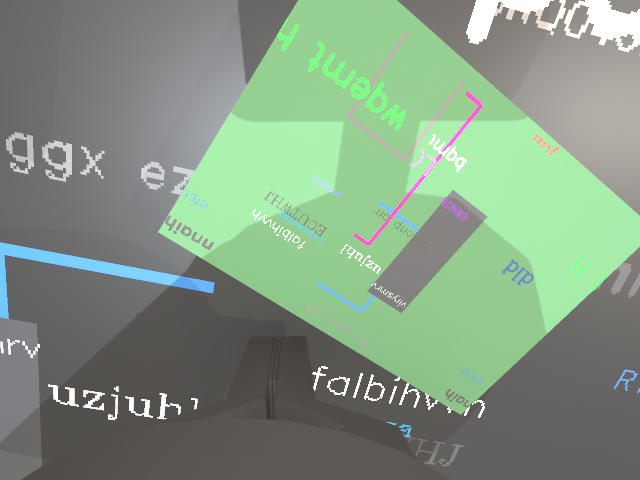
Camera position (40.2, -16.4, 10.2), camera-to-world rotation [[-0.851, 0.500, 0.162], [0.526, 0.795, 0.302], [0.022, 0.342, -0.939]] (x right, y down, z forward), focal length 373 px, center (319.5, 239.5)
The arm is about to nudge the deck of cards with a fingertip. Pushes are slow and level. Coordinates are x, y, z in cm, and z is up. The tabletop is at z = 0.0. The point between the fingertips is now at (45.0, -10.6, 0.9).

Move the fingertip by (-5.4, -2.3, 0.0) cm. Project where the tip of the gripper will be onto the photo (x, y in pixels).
(403, 213)

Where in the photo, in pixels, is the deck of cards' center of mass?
(401, 219)

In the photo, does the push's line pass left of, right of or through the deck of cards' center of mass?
Through it

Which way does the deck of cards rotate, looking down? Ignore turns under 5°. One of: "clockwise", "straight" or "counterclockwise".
straight

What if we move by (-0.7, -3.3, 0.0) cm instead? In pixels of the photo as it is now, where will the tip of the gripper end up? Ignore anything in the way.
(234, 271)

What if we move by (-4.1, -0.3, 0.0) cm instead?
(394, 293)

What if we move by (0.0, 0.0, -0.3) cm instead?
(281, 360)
